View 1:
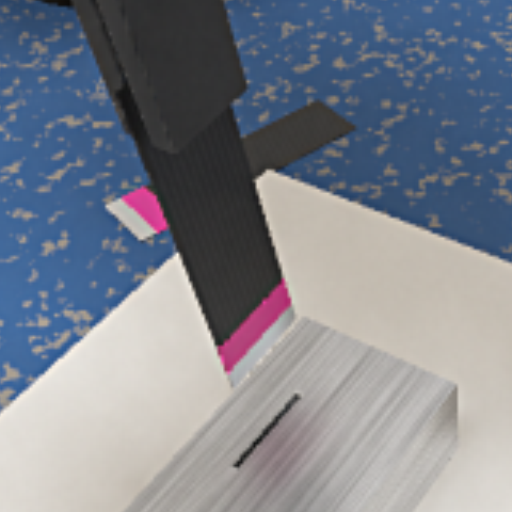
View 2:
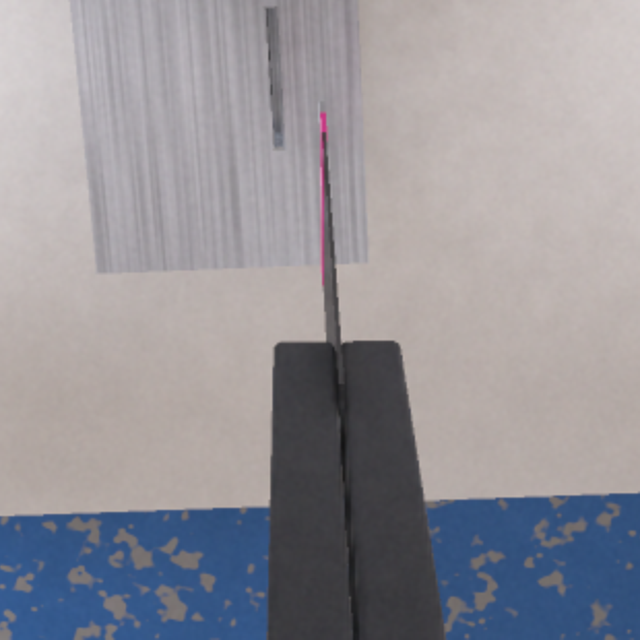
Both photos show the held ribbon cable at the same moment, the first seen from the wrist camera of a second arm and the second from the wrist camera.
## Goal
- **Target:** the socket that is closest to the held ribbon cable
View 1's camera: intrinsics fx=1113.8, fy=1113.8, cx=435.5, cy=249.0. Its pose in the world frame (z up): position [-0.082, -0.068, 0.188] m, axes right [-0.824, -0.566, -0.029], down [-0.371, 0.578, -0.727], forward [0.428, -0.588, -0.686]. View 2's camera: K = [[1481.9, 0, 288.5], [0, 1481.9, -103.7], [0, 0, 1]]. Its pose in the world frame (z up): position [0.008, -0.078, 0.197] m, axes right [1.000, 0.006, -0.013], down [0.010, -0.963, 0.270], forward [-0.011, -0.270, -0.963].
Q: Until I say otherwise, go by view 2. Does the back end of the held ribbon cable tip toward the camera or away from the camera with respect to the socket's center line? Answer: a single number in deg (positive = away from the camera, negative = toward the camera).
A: -6

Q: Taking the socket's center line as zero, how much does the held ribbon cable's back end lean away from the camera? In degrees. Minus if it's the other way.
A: -6

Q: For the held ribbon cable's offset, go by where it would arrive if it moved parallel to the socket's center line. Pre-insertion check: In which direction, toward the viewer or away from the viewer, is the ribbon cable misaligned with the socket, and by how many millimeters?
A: Away from the viewer, 7.0 mm

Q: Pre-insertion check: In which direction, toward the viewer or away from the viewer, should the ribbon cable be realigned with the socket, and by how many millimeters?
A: Toward the viewer, 7.0 mm

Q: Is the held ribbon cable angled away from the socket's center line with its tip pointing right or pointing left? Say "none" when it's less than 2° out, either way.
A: none

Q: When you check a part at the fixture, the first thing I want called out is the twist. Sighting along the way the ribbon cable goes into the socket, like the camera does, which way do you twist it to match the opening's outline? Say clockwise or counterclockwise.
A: counterclockwise

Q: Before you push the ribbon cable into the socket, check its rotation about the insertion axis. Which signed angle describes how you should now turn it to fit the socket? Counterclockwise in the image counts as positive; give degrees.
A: +3°

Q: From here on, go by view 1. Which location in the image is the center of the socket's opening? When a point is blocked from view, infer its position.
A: x=267, y=428

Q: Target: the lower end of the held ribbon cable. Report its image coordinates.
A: x=264, y=352

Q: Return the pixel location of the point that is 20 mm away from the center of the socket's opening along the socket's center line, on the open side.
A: x=249, y=344

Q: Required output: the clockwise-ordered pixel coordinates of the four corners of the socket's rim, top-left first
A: x=295, y=392, x=300, y=394, x=238, y=466, x=233, y=463

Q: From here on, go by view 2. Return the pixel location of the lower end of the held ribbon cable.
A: x=322, y=173

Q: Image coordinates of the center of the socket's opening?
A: x=274, y=79

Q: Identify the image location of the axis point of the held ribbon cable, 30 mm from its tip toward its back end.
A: x=330, y=299

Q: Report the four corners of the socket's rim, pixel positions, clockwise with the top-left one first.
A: x=265, y=9, x=274, y=9, x=283, y=148, x=274, y=148

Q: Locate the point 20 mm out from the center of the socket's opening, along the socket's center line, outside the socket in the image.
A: x=269, y=161

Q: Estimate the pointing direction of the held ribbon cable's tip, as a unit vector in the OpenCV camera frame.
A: [0.00, -0.17, 0.99]

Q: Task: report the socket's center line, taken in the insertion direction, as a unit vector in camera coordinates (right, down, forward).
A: [0.01, -0.27, 0.96]

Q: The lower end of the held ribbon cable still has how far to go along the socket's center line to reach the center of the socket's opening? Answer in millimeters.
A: 8.2 mm

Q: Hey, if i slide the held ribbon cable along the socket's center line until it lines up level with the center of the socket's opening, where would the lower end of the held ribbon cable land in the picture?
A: x=321, y=139

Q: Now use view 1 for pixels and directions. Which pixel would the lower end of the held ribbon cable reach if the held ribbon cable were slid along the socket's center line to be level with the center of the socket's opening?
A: x=271, y=385
